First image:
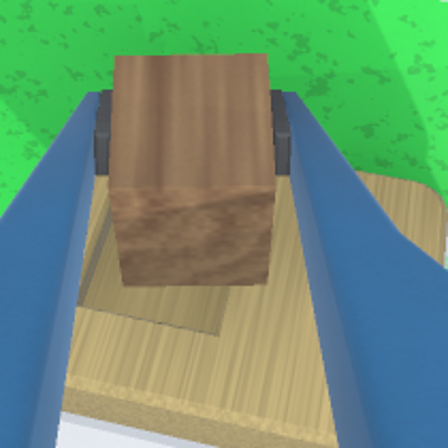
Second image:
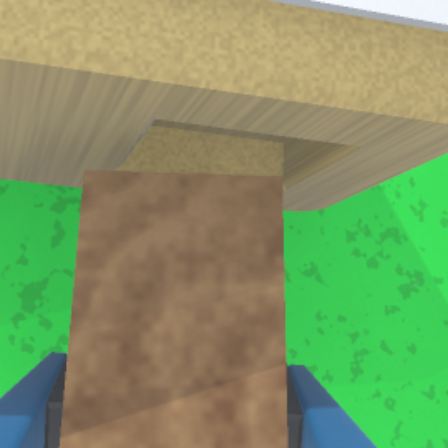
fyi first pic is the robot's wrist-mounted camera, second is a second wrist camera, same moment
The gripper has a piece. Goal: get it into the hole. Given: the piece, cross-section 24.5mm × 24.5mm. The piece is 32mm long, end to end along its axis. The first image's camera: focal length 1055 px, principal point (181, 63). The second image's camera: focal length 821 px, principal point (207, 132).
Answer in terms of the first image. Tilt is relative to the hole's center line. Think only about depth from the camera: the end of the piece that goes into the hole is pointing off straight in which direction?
Away from the camera

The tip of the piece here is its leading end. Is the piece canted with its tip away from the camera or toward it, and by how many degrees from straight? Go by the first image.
Tip away from the camera, 8°

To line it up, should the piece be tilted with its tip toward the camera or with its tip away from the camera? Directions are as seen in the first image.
Tilt it 8° with its tip toward the camera.

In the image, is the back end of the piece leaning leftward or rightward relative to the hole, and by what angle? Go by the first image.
Leftward, 2°

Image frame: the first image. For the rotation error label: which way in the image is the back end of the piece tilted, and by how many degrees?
Left, 2°

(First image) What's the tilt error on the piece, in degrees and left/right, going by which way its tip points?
2° right

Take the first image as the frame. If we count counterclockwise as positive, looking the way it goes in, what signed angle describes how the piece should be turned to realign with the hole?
-13°

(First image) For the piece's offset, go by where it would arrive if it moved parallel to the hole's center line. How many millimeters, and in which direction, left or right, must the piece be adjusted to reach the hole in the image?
6 mm, left

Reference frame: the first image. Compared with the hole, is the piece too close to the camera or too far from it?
Too far
